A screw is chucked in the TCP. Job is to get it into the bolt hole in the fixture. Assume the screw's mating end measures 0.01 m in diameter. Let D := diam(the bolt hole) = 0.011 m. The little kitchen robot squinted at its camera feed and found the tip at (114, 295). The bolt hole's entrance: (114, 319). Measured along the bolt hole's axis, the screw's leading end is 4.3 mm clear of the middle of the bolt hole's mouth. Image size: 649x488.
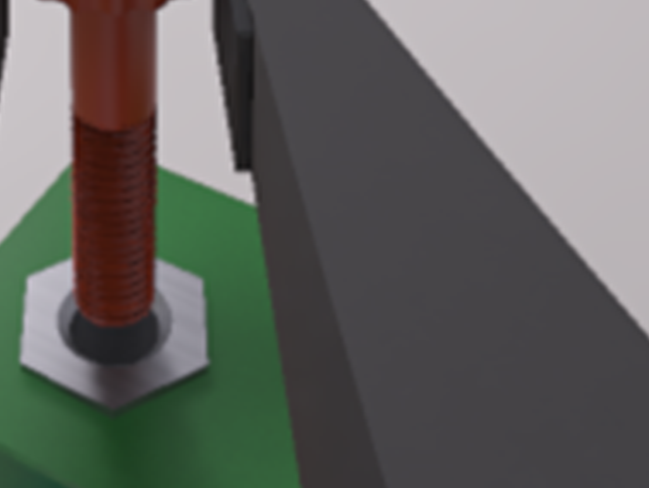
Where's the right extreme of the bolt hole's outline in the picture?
(160, 319)
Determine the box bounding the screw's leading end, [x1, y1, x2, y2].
[74, 264, 154, 328]
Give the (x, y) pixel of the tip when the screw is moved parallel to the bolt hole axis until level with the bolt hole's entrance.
(114, 321)
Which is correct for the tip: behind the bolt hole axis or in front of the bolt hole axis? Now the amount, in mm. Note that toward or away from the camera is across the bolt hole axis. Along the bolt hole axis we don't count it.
0.4 mm in front
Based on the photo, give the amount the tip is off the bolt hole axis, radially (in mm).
0.4
